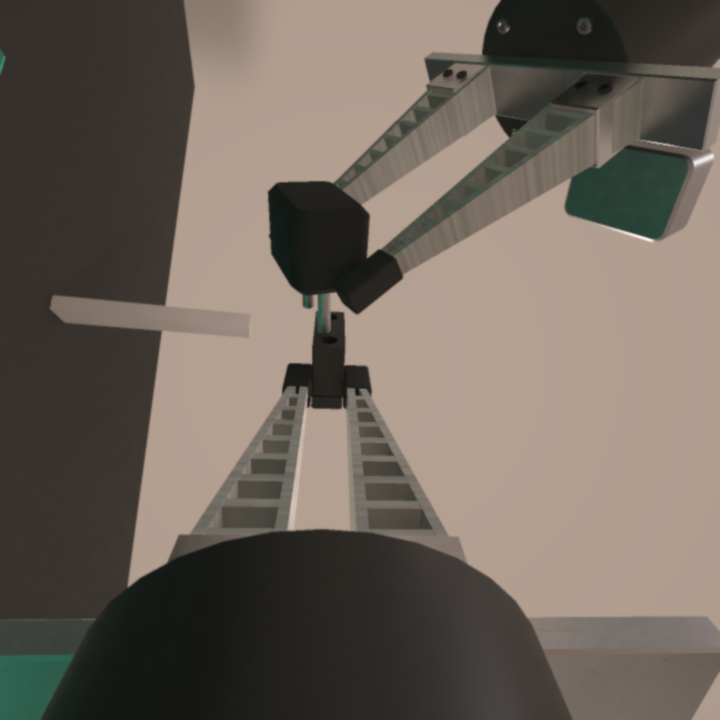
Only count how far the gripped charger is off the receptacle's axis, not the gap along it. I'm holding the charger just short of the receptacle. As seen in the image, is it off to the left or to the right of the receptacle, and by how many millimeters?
To the left, 5.0 mm

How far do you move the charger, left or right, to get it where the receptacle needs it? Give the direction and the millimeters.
5.0 mm right

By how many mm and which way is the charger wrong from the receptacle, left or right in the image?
5.0 mm left

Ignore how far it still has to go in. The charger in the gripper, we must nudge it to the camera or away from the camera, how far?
To the camera, 4.3 mm.

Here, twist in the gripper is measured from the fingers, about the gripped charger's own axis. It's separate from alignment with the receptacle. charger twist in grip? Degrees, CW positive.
+11°

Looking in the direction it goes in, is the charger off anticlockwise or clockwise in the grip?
clockwise

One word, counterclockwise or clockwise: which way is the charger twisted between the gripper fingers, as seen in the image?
clockwise

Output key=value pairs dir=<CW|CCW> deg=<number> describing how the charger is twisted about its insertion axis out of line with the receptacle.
dir=CCW deg=19

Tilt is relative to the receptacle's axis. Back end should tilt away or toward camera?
away

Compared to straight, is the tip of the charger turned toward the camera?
No

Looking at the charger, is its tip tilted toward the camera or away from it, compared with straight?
away
